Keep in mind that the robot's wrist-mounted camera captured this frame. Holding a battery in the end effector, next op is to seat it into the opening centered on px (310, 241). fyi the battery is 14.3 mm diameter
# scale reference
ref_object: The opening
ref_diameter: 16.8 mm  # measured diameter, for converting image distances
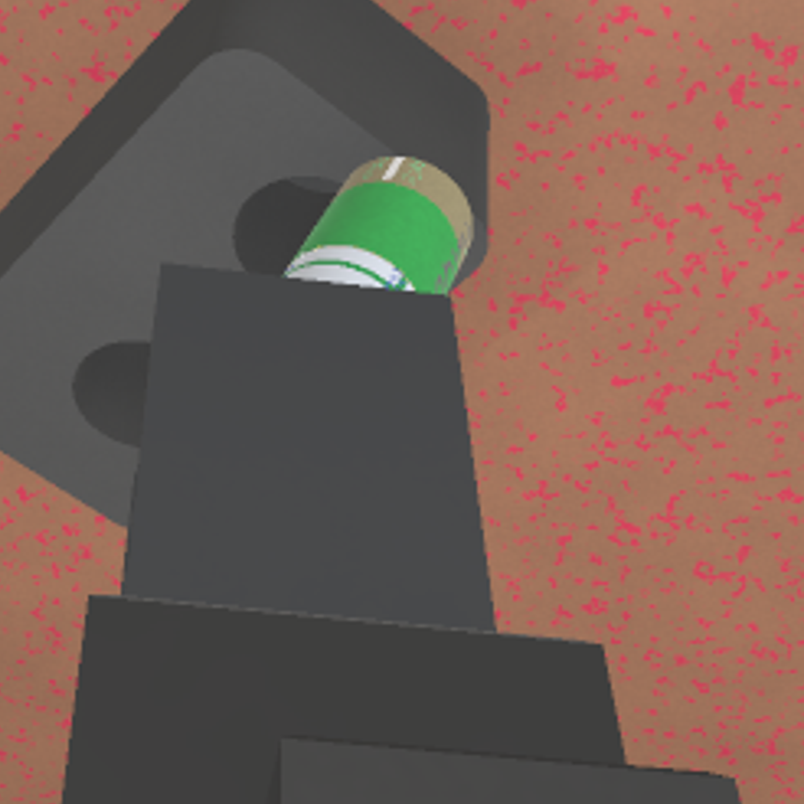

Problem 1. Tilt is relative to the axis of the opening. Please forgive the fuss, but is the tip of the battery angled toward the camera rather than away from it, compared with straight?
No
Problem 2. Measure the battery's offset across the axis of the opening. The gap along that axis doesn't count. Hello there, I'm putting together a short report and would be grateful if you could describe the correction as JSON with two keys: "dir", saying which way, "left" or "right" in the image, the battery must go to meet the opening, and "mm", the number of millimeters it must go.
{"dir": "left", "mm": 9.6}
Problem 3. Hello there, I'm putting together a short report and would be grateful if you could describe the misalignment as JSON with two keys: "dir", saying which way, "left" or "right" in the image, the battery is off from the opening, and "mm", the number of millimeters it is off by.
{"dir": "right", "mm": 9.6}
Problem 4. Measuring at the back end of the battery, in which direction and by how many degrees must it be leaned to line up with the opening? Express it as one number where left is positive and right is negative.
-13°
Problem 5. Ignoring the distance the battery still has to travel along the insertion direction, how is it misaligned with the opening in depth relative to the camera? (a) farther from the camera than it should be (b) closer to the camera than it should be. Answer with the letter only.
b
